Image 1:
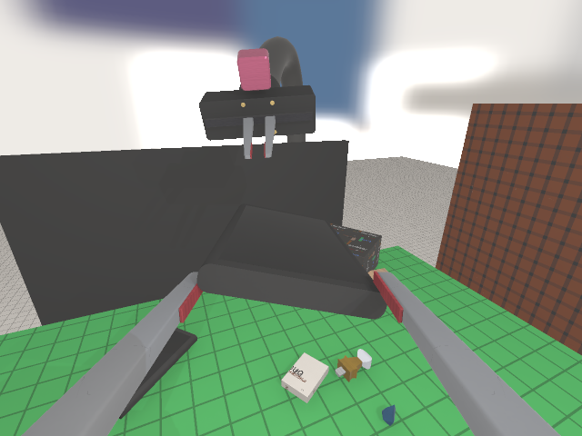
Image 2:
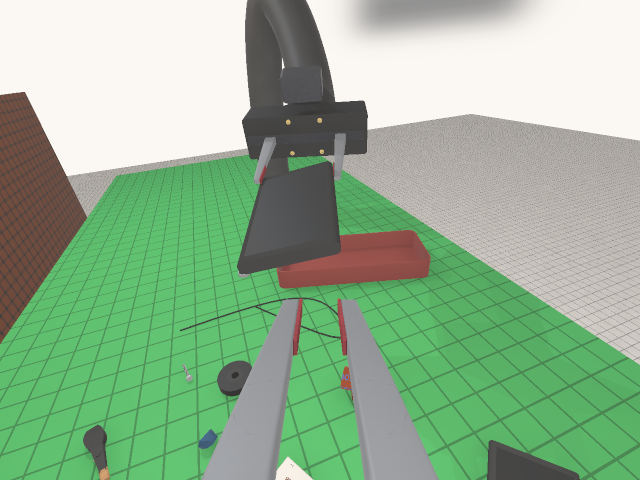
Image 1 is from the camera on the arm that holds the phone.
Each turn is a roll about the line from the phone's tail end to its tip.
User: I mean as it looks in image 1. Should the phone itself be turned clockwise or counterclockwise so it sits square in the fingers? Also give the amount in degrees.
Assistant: Counterclockwise, 12°

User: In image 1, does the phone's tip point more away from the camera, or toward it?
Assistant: Away

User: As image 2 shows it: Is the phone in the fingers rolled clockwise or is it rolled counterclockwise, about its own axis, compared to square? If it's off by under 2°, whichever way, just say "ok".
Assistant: Counterclockwise
